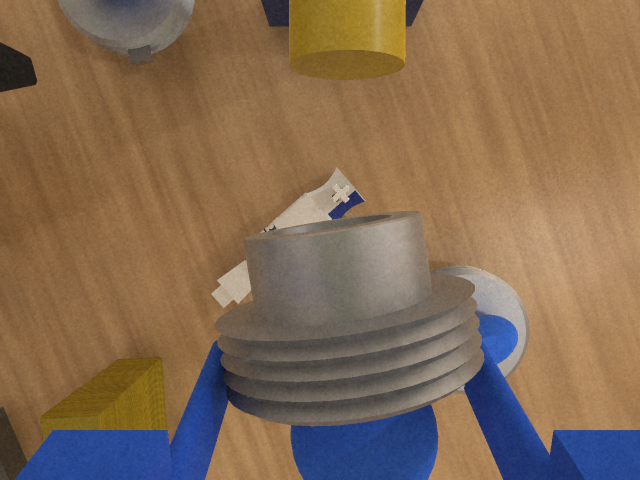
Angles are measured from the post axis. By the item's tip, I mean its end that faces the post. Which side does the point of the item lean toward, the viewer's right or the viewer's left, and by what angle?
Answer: The viewer's left, 9°

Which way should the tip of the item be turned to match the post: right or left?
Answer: Right

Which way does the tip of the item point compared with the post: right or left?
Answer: Left

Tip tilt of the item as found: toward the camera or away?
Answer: As found, the tip is tilted 2° toward the camera.

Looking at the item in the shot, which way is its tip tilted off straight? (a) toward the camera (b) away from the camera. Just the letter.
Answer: a

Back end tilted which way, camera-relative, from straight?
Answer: Away from the camera.

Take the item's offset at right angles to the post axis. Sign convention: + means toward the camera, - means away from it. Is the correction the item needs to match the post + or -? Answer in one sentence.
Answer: The correction is -.

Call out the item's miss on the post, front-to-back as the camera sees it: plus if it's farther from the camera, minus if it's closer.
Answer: -5 mm

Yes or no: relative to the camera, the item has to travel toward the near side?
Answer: No

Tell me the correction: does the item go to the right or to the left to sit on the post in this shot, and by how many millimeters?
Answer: To the right, 3 millimeters

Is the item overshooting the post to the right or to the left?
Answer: left
